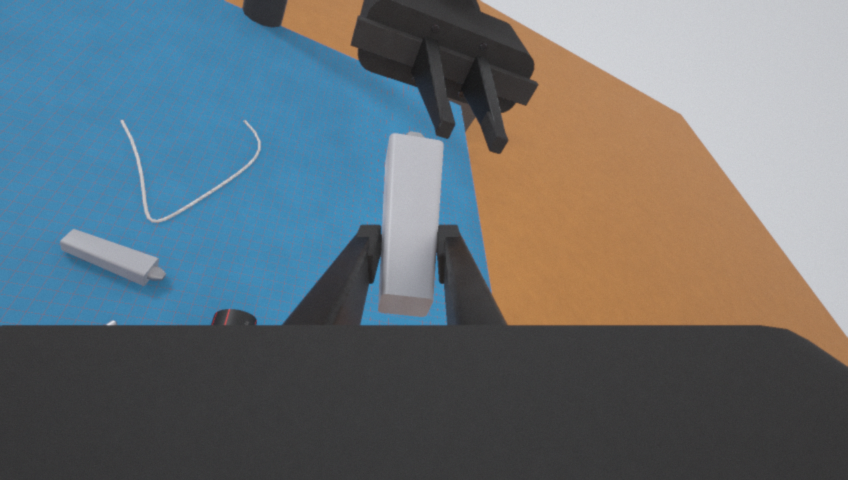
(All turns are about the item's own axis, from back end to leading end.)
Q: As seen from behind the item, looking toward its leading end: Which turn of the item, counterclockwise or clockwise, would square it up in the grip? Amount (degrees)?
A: Counterclockwise, 10.8°
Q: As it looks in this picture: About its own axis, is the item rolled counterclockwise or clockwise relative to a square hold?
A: Clockwise
